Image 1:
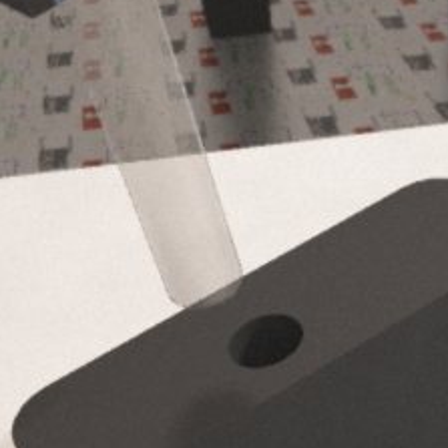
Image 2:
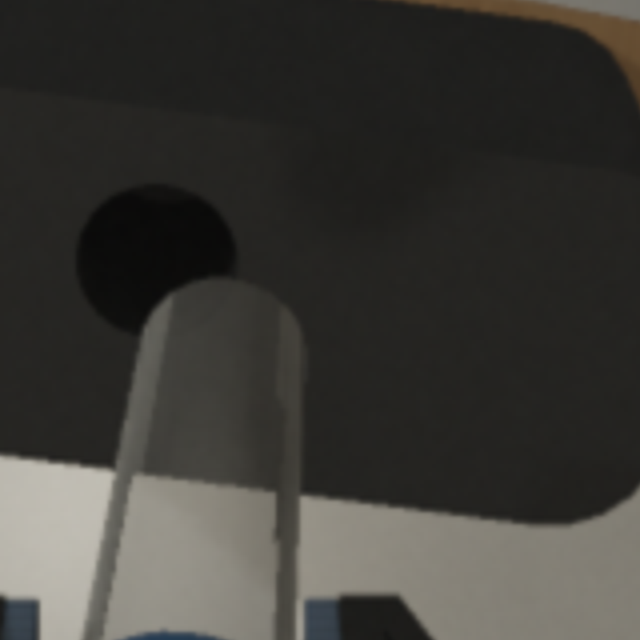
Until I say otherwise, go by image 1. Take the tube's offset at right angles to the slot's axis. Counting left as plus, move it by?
-6 mm

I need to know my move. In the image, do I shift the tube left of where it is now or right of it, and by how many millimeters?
Right of it, 6 mm

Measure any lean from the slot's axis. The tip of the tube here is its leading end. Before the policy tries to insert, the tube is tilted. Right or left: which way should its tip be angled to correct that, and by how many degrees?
Right, 2 degrees

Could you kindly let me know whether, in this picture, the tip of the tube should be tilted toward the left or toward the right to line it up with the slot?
The tip should be tilted toward the right.
